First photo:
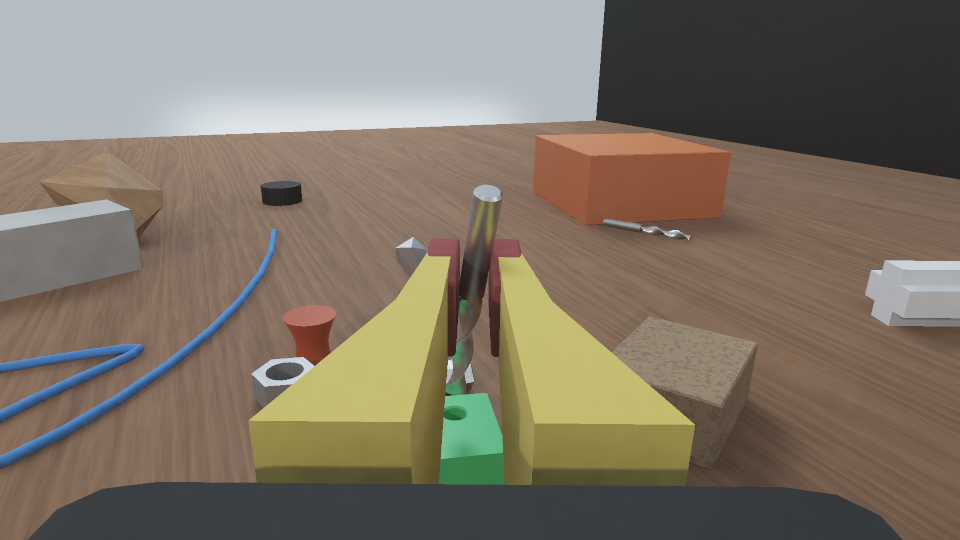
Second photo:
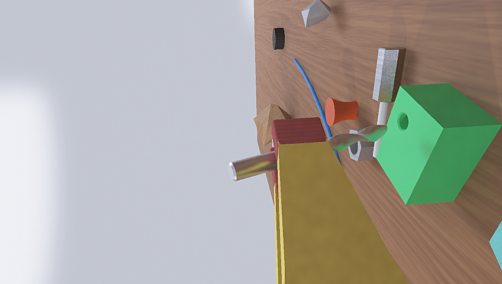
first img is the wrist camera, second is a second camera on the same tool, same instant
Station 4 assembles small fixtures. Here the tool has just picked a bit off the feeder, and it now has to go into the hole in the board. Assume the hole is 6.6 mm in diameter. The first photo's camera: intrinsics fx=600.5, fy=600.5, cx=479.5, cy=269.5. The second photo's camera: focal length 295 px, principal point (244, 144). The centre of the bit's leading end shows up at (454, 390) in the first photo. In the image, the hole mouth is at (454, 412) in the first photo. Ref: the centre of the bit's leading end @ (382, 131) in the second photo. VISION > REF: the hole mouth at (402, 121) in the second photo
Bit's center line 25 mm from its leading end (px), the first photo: (465, 324)
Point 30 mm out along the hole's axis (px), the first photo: (454, 315)
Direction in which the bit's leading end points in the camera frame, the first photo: [-0.14, 0.77, 0.62]
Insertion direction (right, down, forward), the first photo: [-0.01, 0.94, 0.34]
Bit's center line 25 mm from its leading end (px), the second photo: (329, 145)
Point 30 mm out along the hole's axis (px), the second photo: (328, 126)
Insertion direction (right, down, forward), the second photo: [1.00, -0.06, 0.04]
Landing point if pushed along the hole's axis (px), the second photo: (407, 129)
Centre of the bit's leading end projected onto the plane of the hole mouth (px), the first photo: (454, 422)
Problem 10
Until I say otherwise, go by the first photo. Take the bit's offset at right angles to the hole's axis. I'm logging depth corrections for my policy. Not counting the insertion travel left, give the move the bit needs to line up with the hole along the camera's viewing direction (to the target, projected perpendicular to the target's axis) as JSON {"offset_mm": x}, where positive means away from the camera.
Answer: {"offset_mm": 4}
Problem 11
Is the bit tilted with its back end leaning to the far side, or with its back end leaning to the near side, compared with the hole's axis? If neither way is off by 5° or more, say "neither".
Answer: Near side
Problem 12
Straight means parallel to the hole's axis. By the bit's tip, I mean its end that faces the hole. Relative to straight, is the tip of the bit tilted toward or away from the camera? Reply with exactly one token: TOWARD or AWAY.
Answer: AWAY
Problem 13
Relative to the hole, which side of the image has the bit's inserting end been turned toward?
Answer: Left
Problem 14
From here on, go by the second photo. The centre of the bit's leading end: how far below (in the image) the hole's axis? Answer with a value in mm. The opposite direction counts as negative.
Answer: 3
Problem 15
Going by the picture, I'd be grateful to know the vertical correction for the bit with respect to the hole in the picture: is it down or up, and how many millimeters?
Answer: Up, 3 mm
